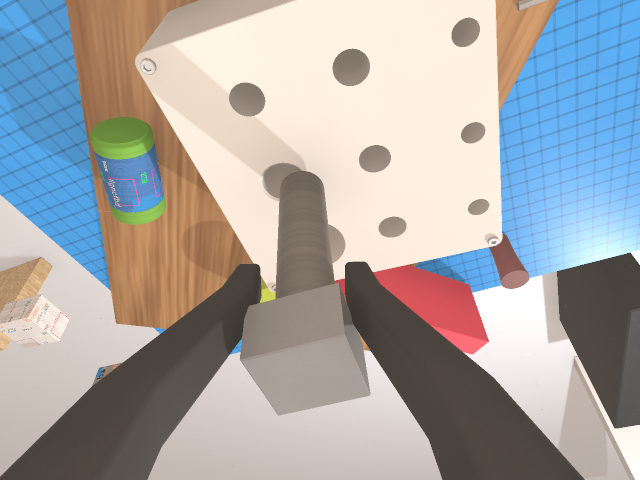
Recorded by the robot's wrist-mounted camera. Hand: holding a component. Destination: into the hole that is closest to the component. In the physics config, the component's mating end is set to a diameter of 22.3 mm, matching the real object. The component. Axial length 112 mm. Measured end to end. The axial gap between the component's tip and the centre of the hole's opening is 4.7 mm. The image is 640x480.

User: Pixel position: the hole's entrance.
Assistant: [284, 183]
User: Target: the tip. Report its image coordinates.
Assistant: [302, 188]
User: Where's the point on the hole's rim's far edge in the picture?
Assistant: [283, 200]
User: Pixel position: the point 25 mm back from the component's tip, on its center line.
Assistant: [303, 217]
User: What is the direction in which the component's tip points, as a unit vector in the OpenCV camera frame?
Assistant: [-0.05, -0.61, 0.79]
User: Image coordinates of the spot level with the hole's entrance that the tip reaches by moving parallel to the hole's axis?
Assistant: [302, 183]
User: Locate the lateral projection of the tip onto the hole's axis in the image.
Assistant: [283, 188]
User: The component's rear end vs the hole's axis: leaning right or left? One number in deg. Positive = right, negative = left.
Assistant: +1
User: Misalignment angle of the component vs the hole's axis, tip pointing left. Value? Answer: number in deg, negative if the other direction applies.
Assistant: +1
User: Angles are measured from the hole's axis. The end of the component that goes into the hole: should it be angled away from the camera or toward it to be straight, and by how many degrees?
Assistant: Toward the camera, 6°
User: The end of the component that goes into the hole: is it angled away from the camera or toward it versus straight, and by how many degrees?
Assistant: Away from the camera, 6°
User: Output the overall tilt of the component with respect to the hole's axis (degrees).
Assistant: 6
